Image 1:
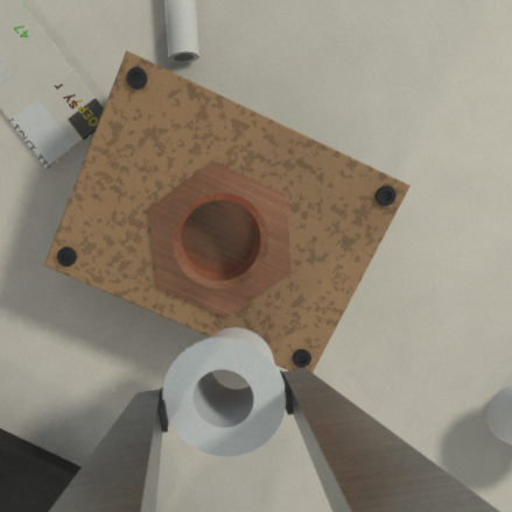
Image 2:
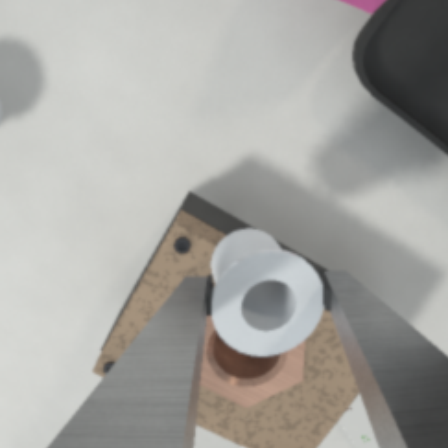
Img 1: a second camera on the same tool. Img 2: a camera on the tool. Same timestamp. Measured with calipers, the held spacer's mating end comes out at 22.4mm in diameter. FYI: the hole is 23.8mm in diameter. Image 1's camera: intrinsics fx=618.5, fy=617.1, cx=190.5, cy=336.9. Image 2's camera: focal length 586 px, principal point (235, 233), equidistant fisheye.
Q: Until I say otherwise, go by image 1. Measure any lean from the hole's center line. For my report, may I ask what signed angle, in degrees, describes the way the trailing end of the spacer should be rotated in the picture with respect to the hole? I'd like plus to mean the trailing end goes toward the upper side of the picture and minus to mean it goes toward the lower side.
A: -2°

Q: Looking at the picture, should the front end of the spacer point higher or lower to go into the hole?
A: higher

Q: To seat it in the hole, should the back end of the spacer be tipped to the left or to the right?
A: right

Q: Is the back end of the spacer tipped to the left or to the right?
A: left

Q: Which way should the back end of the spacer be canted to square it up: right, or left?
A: It should be canted right.

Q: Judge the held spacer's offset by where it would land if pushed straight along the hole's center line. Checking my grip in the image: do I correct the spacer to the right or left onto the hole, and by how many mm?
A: Left, 4 mm

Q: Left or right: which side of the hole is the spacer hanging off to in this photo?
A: right

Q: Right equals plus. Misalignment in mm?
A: 4 mm

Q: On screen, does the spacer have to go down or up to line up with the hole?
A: Up

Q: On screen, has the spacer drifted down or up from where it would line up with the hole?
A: Down
